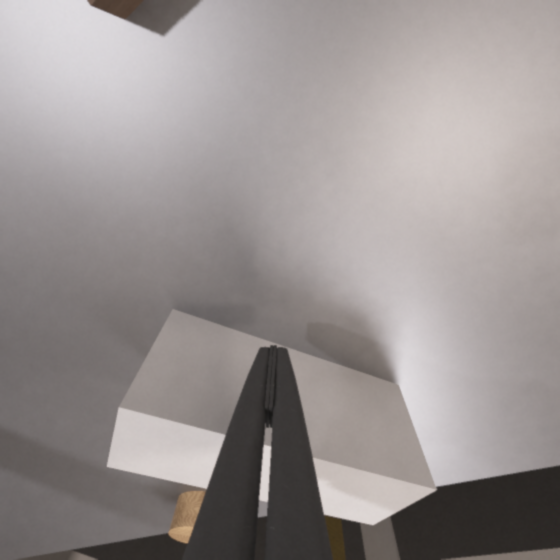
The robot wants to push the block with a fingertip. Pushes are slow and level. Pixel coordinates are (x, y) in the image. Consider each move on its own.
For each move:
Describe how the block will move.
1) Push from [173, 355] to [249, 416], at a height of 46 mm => It slides, and turns counterclockwise by about 15° (seen from above).
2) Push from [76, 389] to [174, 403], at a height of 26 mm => It slides along with almost no turn.
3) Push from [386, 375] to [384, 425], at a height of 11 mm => It slides, and turns clockwise by about 25° (seen from above).
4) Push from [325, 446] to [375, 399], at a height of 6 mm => It slides, and turns counterclockwise by about 30° (seen from above).
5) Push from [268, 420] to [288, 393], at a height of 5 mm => It slides, and turns counterclockwise by about 20° (seen from above).
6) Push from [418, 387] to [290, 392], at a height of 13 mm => It slides, and turns clockwise by about 20° (seen from above).
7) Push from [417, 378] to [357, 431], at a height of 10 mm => It slides, and turns clockwise by about 35° (seen from above).
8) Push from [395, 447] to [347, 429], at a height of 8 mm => It slides along with almost no turn.
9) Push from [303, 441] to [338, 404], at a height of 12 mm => It slides, and turns counterclockwise by about 25° (seen from above).
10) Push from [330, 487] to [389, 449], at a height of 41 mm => It slides, and turns counterclockwise by about 25° (seen from above).
